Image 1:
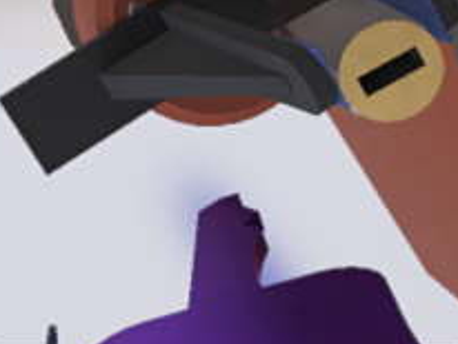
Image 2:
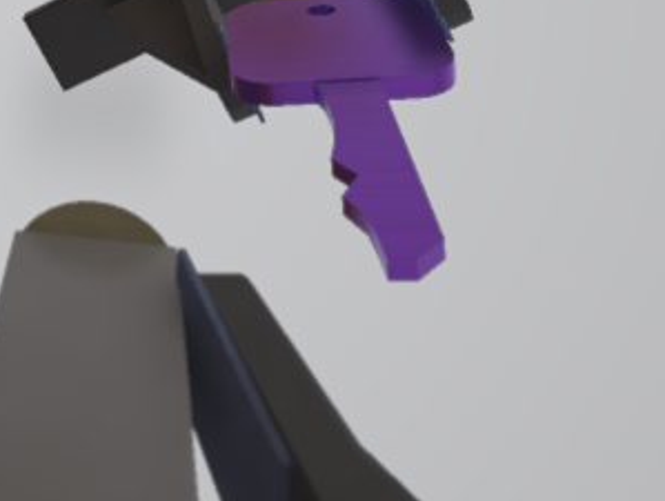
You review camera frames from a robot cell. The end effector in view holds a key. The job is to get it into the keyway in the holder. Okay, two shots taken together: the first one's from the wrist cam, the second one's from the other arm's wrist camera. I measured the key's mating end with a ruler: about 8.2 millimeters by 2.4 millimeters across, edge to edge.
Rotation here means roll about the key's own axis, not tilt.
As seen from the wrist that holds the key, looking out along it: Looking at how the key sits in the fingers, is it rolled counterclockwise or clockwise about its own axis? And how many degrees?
Counterclockwise, 20 deg
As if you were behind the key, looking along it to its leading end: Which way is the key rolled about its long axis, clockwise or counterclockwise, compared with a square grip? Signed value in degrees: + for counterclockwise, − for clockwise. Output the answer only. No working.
+20
